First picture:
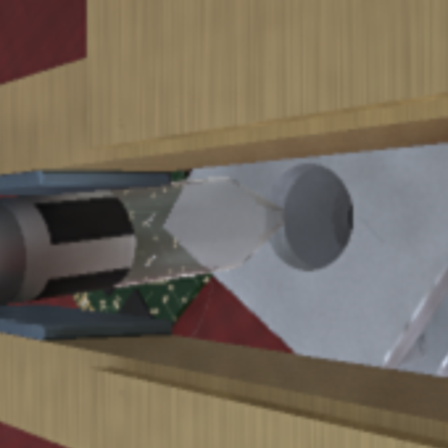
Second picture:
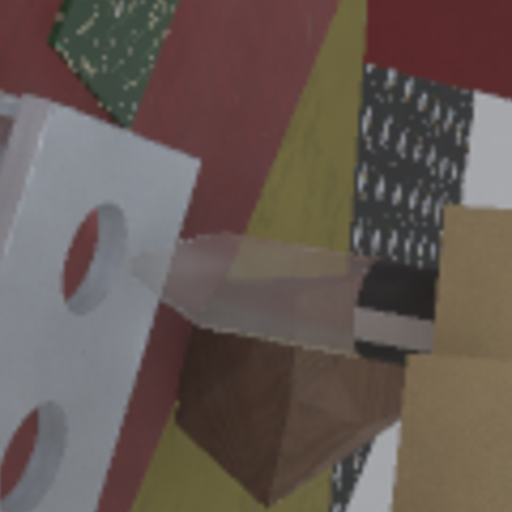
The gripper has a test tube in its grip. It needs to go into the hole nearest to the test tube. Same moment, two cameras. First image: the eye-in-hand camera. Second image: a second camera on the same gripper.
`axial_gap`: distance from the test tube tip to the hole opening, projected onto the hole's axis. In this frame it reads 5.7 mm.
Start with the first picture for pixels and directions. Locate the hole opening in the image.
[307, 217]

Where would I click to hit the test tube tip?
[277, 216]

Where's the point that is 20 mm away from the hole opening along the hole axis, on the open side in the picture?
[218, 217]

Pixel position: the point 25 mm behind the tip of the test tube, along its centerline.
[154, 232]

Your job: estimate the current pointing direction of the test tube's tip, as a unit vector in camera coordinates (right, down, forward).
[0.78, -0.09, 0.62]

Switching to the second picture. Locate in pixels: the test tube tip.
[135, 265]

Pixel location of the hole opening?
[95, 258]

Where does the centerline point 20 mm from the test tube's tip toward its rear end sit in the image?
[268, 289]

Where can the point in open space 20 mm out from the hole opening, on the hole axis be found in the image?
[224, 295]

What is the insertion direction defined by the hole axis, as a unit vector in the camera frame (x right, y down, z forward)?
[-0.93, -0.21, 0.31]

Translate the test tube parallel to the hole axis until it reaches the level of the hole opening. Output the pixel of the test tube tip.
[100, 255]

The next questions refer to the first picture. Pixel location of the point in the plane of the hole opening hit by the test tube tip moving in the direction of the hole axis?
[301, 216]

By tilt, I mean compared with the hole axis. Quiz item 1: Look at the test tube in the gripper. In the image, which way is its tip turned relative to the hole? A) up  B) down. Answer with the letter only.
A

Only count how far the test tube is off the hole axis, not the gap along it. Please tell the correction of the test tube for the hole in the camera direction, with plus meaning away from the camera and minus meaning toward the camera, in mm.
-1.1 mm

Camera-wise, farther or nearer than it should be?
Farther

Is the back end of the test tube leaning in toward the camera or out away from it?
away

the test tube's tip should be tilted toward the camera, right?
no
